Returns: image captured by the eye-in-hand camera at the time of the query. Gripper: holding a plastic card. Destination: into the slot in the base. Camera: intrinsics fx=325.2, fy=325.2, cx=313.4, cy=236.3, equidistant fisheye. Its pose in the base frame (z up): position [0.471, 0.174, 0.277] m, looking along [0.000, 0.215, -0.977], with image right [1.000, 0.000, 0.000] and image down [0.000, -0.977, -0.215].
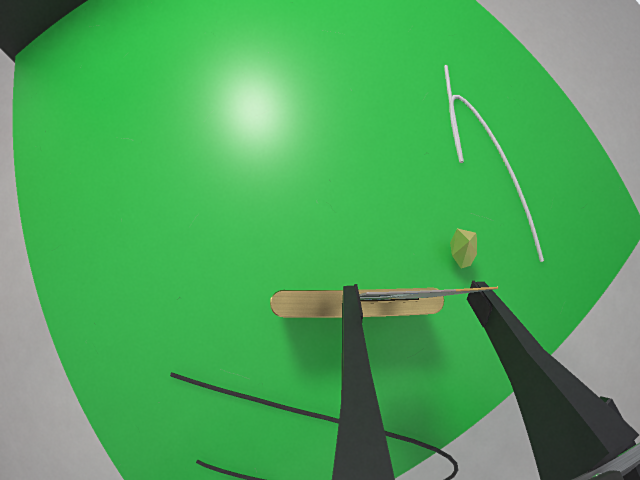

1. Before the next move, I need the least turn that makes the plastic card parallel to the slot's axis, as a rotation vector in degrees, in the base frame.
[0, 0, 0]

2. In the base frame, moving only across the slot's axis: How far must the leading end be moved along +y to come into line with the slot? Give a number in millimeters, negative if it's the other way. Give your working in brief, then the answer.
Move right ≈ 2.1 mm, along [1.00, 0.00, 0.00]
Move toward the bottom of the picture ≈ 0.4 mm, along [0.00, -1.00, 0.00]
y: 2.1 × 0.0 + 0.4 × -1.0 = -0.4 mm
So: -0.4

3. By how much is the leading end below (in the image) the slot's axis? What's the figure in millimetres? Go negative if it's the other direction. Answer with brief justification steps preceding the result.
Leading end at (386, 298), slot at (382, 300)
Gap along the axis ≈ 24.4 mm
Pushed straight in, it lands at (379, 299)
Its miss has a component of 0.6 px toward the top of the picture
Scale that way ≈ 1.43 px/mm
Offset = 0.6 / 1.43 = 0.4 mm
So: -0.4

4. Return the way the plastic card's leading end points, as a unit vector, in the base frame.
[0.00, 0.00, -1.00]
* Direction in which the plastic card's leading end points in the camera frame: [0.00, 0.21, 0.98]
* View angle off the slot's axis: 12°
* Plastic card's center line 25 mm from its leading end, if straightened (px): (396, 297)
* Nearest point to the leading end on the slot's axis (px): (390, 299)
